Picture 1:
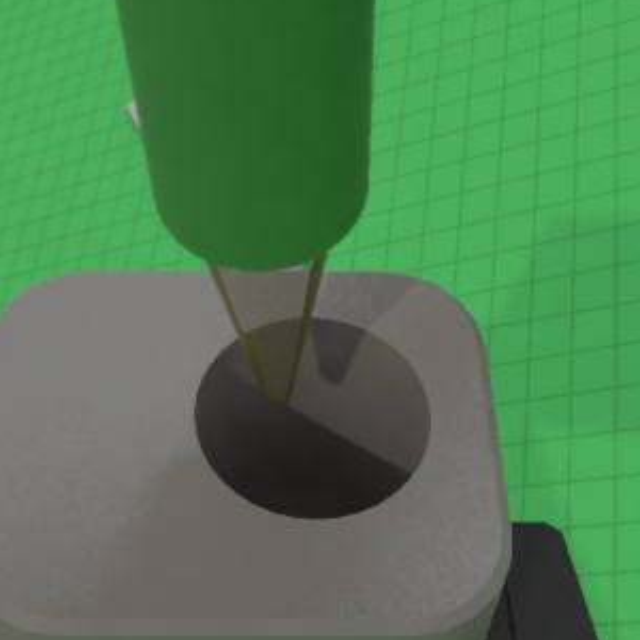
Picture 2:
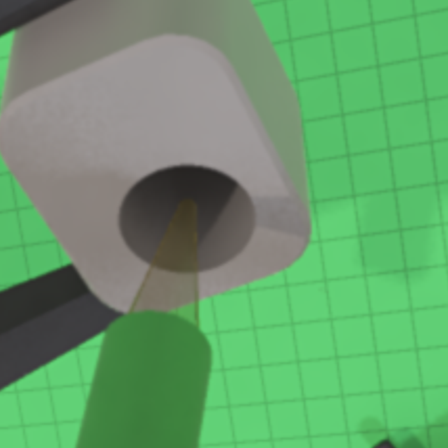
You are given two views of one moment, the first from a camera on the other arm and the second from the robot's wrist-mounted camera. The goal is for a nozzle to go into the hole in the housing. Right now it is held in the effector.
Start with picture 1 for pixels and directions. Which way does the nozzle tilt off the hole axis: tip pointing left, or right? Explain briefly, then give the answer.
Tip at (277, 395)
30 mm back along its center line: (253, 90)
If it were straight, that would be at (293, 37)
The difference has a component of 35.7 px left
At about 22.11 px/mm, that's 35.7 / 22.11 = 1.6 mm
Its rear end leans asin(1.6 / 30) = 3° that way, so its tip points right
=> Right
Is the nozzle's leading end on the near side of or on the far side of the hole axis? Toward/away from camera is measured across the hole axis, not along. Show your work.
Picture 1: tip at (277, 395), hole at (312, 413)
Picture 2: tip at (187, 204), hole at (186, 220)
Let g be the gap along the axis, d the offset away from picture 1's camera, and s the offset to the right in picture 1
s ≈ -2.2 mm
In picture 1 it looks 0.9 mm out along the axis: 0.54 g + 0.84 d + 0.02 s = 0.9
In picture 2 it looks -1.7 mm out along the axis: 0.62 g - 0.27 d + 0.74 s = -1.7
Solving: g = 0.3 mm, d = 0.9 mm
=> Far side
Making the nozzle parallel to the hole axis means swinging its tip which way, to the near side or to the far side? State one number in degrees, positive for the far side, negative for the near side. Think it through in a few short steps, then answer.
If it were straight, the nozzle would be seen about 33° from end-on
It's seen about 27° from end-on
Its rear end leans 33 - 27 = 6° to the near side, so its tip points to the far side
=> -6
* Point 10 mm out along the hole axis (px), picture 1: (319, 318)
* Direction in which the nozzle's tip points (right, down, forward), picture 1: [0.06, 0.55, 0.83]
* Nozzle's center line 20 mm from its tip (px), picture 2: (161, 330)
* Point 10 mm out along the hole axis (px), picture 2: (186, 281)
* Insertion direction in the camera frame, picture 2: [0.06, -0.70, 0.71]
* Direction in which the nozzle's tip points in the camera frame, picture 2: [0.19, -0.68, 0.70]
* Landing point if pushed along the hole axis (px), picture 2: (187, 202)
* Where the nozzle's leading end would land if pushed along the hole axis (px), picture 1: (277, 398)
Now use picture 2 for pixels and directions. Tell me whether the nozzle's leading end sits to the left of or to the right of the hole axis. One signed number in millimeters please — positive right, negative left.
0.1
